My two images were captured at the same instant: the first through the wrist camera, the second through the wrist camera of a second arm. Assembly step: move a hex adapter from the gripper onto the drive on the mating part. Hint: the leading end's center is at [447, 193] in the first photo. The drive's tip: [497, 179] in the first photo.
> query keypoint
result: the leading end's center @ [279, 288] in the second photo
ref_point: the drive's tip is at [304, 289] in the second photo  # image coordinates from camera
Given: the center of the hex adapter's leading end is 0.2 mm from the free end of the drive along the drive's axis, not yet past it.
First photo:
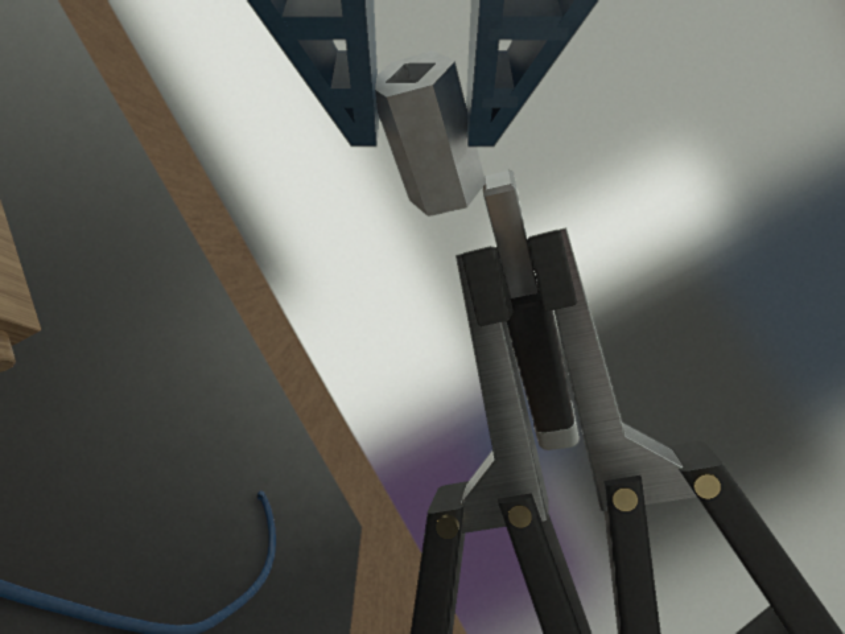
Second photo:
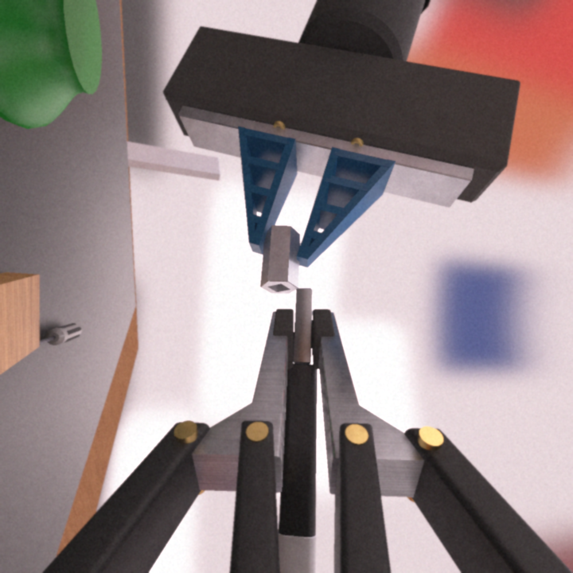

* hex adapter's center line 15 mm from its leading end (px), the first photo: [426, 123]
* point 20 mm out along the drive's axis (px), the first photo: [474, 81]
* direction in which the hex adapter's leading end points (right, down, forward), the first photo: [0.28, 0.68, 0.68]
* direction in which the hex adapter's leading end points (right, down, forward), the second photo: [-0.05, 0.92, -0.38]
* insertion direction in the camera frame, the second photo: [-0.05, 0.92, -0.38]
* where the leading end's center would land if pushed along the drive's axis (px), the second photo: [279, 288]
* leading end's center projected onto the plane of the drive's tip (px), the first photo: [447, 193]
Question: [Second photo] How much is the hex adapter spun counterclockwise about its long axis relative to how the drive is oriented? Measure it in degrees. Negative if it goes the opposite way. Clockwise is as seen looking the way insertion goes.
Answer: -30
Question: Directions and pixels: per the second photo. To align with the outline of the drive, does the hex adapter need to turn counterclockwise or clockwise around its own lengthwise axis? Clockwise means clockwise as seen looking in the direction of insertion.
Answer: counterclockwise
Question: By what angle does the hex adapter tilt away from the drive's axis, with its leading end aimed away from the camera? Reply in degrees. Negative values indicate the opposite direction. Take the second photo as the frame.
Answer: 0
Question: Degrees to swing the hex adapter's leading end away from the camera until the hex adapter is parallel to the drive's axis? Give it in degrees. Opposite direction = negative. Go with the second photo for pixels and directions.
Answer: 0
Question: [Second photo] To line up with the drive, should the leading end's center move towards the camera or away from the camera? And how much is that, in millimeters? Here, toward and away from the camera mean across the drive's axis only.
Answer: 0.2 mm away
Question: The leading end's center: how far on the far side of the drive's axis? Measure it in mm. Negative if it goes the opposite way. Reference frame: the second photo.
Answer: -0.2
